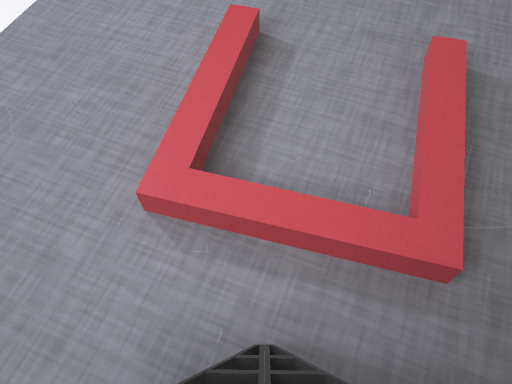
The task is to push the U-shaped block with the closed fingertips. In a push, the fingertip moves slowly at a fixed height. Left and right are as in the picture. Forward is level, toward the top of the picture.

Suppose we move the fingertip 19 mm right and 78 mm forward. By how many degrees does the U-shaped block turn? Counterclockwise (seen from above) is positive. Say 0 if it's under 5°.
0

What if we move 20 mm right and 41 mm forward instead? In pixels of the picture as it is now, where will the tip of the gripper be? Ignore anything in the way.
(314, 242)

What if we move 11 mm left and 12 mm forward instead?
(232, 317)
